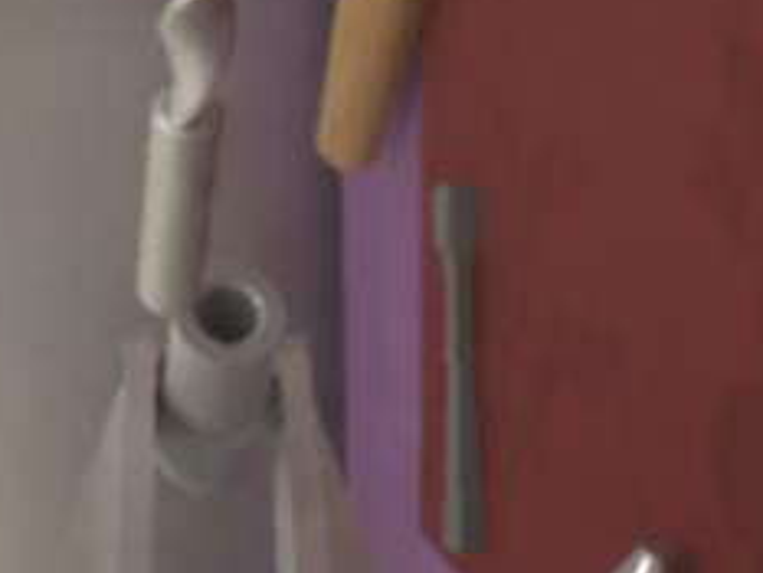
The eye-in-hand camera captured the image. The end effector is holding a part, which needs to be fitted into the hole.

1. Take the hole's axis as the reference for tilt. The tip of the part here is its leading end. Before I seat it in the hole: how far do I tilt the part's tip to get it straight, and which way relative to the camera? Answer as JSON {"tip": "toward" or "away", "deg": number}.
{"tip": "away", "deg": 4}
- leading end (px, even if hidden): (169, 291)
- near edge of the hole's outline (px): (225, 340)
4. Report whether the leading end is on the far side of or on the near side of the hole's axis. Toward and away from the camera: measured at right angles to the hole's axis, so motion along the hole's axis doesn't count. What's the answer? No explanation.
near side
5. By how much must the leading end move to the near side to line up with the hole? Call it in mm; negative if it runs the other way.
-3.0
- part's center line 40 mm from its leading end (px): (194, 59)
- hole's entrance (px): (229, 312)
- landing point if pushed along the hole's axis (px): (165, 324)
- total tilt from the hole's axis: 4°
